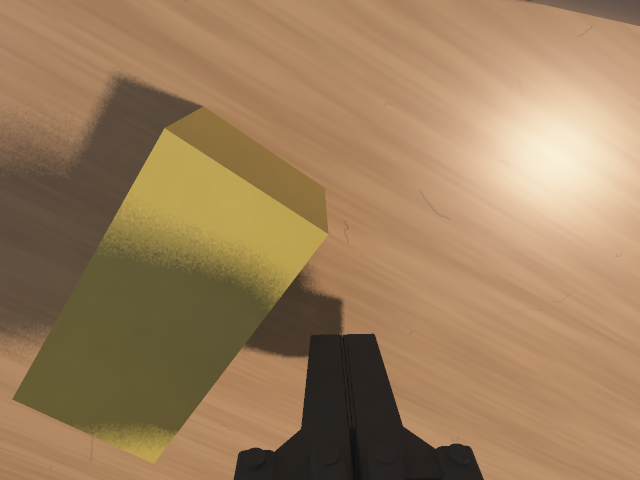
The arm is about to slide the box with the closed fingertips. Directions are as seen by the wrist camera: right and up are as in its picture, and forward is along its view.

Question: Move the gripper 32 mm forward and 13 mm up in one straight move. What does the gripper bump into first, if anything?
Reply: The table

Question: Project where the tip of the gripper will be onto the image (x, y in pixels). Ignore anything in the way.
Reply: (337, 306)

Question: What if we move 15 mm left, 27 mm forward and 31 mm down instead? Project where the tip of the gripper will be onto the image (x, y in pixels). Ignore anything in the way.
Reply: (298, 428)

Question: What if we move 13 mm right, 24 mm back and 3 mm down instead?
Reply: (398, 401)

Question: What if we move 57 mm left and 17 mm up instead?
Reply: (159, 309)

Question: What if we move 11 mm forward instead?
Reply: (341, 356)
